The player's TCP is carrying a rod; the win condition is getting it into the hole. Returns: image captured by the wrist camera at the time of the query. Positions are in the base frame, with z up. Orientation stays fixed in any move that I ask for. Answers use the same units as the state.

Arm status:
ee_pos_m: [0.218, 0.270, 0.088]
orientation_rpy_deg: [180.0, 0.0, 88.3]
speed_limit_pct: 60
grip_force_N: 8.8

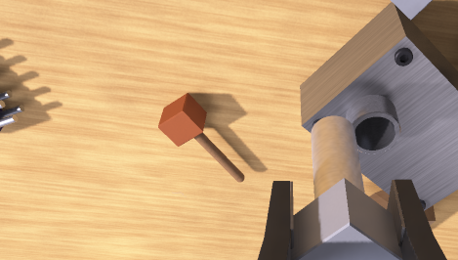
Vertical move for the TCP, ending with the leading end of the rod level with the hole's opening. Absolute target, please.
[0.218, 0.270, 0.079]
